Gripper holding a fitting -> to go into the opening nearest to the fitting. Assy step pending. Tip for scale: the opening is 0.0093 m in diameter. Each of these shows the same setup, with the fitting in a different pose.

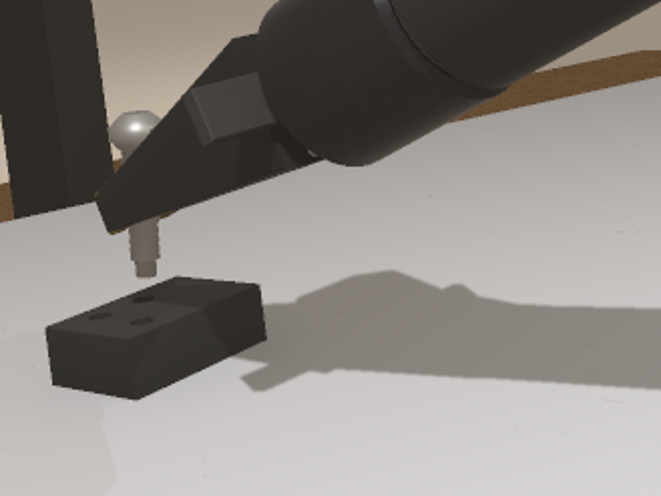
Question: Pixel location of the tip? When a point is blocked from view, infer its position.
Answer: [146, 275]
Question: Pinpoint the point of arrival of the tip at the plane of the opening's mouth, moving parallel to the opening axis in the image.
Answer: [149, 300]

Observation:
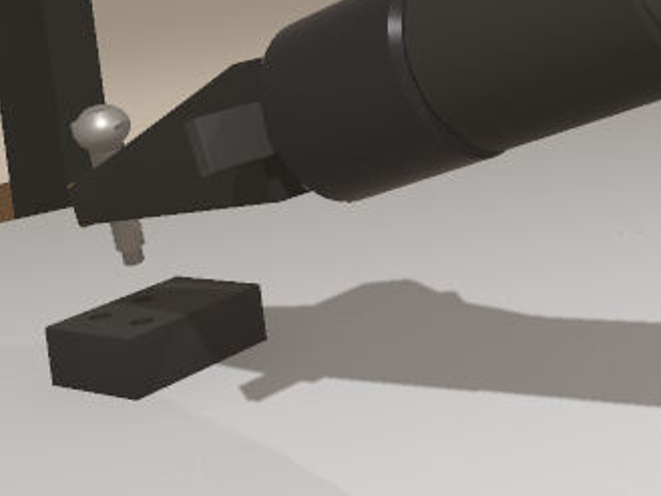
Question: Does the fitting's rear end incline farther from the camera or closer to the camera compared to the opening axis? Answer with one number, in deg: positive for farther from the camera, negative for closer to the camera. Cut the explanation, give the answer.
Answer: -10
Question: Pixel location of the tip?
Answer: [134, 261]
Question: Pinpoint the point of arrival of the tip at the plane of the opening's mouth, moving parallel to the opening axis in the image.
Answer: [139, 299]

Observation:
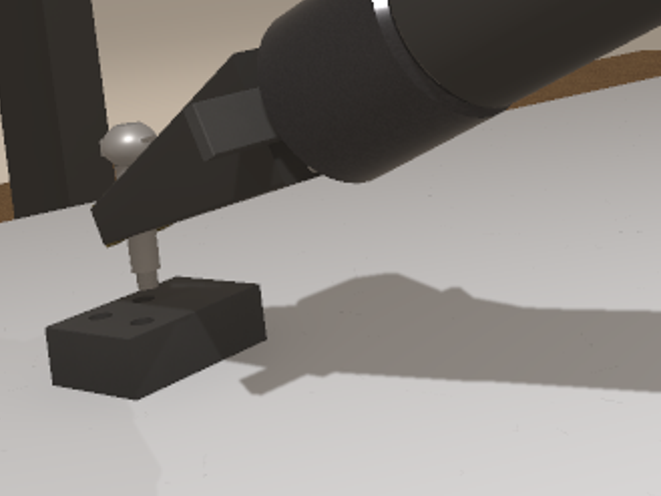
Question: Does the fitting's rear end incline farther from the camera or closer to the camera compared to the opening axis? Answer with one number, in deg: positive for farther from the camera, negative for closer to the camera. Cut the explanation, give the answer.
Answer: 2
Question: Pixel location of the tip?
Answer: [148, 287]
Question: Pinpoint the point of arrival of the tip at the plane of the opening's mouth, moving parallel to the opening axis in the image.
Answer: [150, 300]

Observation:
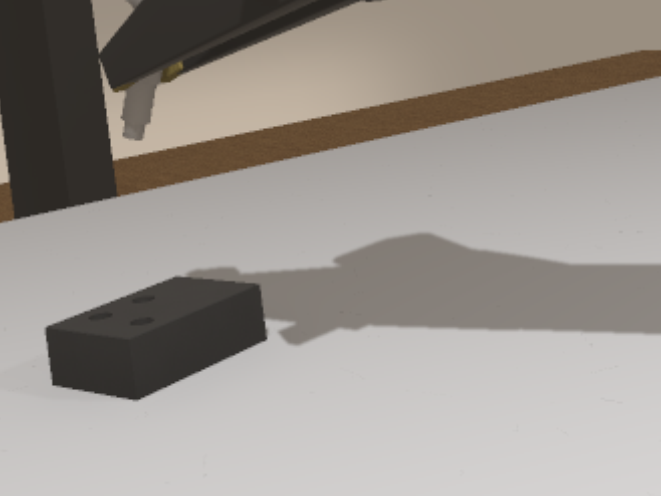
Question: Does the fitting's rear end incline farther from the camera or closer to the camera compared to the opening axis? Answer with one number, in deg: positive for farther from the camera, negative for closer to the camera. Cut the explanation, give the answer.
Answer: -5
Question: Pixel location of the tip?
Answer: [132, 137]
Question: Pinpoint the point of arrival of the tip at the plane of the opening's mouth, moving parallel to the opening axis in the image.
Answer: [153, 296]

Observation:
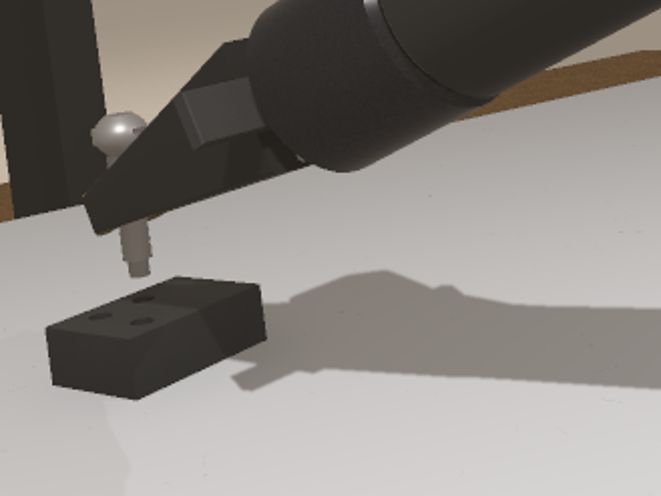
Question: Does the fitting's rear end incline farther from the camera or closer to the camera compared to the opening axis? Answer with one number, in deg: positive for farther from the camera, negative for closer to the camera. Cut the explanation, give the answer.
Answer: 0
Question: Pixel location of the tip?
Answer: [140, 275]
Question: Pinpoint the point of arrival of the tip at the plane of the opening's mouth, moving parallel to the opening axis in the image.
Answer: [143, 299]

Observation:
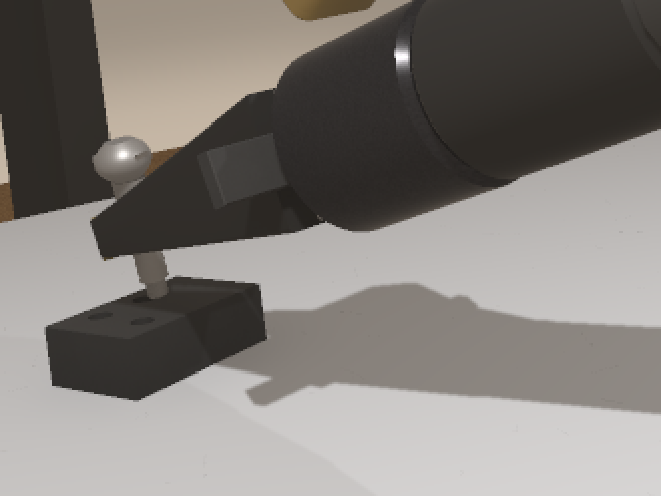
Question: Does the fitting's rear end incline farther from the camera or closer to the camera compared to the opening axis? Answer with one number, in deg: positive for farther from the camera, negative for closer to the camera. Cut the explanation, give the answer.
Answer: -5
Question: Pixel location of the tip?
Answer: [158, 294]
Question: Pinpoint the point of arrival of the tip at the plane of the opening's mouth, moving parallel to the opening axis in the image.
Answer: [158, 296]

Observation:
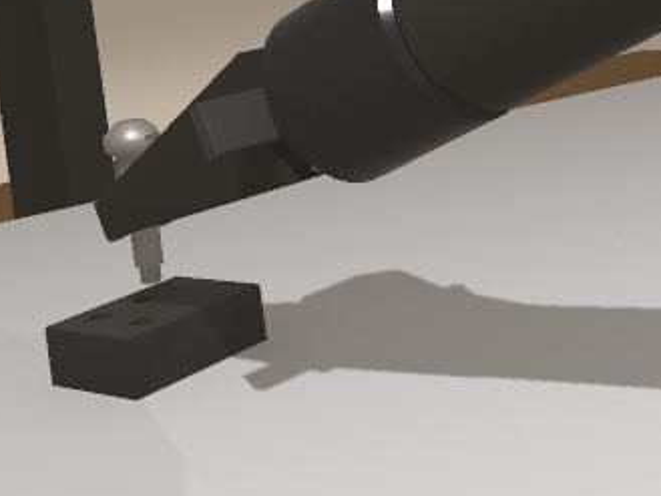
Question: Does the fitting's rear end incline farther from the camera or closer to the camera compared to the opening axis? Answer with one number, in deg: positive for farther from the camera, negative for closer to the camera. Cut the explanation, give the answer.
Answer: 0
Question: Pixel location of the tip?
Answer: [151, 281]
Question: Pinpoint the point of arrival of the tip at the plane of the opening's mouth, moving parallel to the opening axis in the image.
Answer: [153, 296]

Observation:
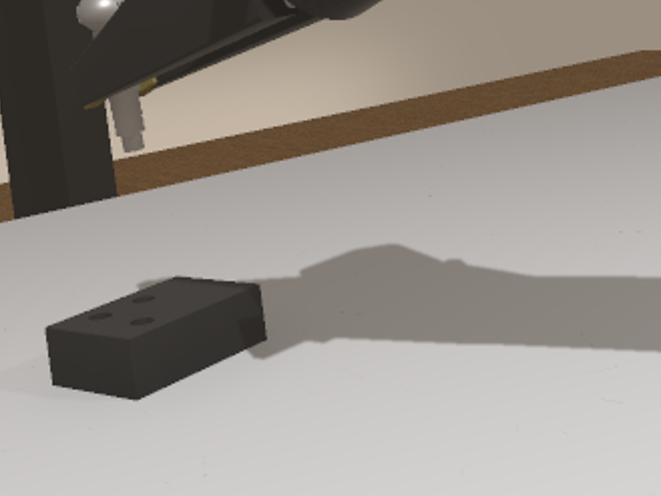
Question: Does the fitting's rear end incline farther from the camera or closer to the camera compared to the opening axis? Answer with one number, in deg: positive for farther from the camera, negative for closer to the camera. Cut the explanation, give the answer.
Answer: -3
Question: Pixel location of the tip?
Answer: [134, 149]
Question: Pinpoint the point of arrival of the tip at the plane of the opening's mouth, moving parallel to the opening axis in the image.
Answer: [154, 298]
